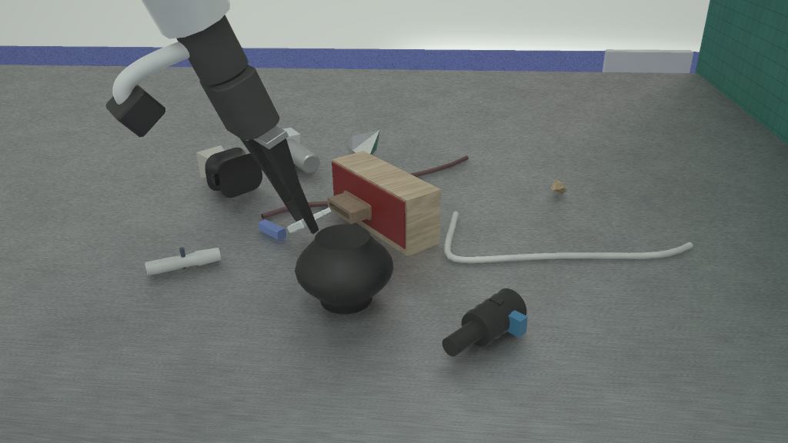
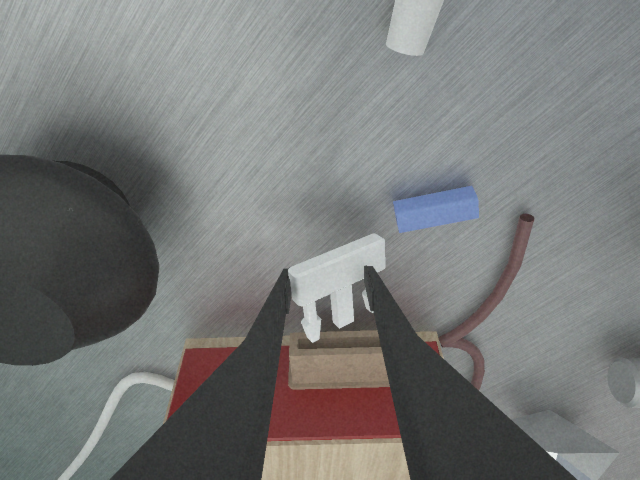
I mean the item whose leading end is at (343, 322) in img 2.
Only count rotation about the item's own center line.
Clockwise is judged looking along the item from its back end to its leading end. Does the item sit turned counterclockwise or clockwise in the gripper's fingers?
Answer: counterclockwise
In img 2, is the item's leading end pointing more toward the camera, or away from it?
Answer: away
